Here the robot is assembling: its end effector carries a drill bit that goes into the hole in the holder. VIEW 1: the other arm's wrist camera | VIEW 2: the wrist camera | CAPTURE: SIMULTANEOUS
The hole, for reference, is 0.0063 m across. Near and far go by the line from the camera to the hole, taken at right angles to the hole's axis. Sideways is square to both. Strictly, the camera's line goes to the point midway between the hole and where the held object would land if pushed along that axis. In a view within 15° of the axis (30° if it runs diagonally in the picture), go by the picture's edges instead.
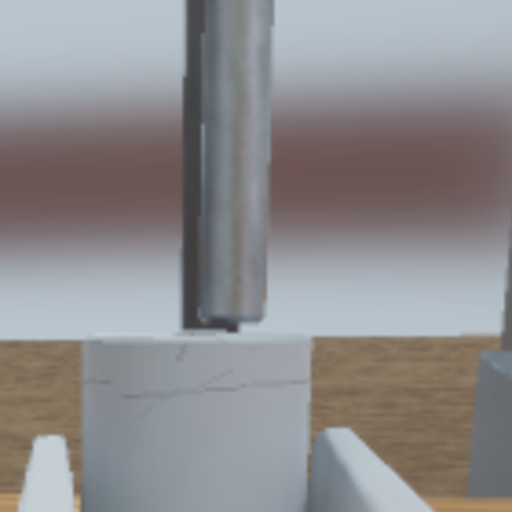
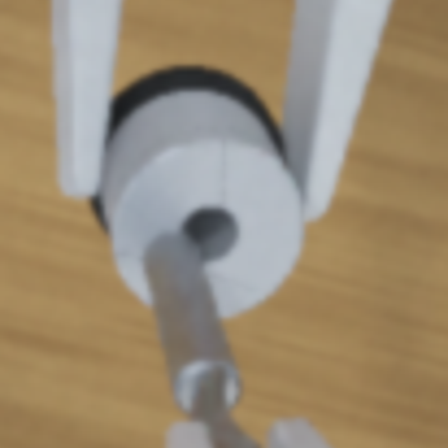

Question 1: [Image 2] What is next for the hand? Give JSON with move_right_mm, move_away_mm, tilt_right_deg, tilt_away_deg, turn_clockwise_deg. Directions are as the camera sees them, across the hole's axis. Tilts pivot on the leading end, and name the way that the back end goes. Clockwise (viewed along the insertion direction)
{"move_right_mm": 4.5, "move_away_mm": -0.5, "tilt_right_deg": 1, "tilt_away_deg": -1, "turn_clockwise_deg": 0}
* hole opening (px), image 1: (195, 334)
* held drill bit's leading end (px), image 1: (231, 323)
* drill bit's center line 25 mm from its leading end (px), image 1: (238, 41)
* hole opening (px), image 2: (209, 234)
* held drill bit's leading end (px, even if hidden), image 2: (170, 256)
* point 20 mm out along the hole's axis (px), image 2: (239, 314)
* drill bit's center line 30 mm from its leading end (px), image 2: (209, 395)
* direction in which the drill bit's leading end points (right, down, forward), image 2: [-0.02, -0.53, 0.85]
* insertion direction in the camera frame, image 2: [-0.02, -0.51, 0.86]
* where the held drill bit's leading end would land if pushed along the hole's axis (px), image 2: (169, 253)
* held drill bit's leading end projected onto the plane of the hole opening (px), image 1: (231, 333)
